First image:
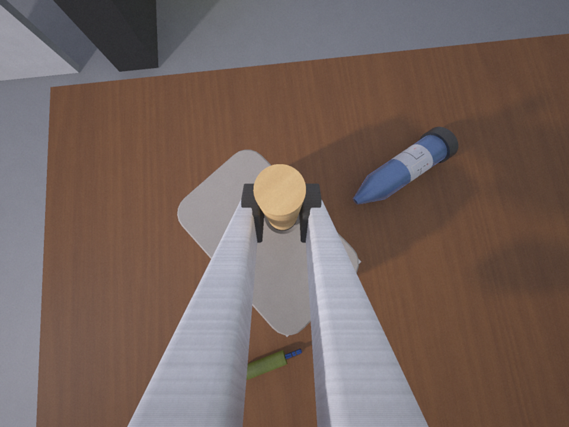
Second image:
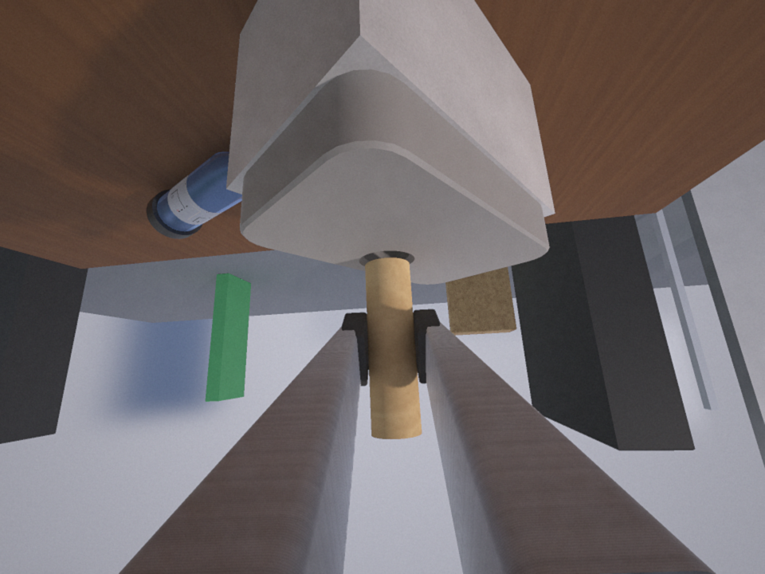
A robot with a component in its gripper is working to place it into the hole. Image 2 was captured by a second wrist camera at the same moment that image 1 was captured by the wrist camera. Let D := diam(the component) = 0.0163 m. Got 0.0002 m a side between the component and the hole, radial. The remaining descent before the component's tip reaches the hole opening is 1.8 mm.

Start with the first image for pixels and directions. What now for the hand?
It's lined up and straight, so push it straight in.
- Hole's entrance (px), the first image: [282, 215]
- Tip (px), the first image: [282, 215]
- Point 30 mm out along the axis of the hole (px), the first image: [282, 205]
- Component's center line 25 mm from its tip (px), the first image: [281, 207]
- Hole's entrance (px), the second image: [386, 260]
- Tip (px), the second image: [387, 265]
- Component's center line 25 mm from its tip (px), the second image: [390, 333]
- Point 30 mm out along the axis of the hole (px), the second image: [390, 342]
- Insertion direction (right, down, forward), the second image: [-0.04, -0.97, 0.25]
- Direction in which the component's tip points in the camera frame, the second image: [-0.05, -0.97, 0.25]
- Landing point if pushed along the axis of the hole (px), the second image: [386, 260]
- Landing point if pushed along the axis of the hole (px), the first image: [282, 215]
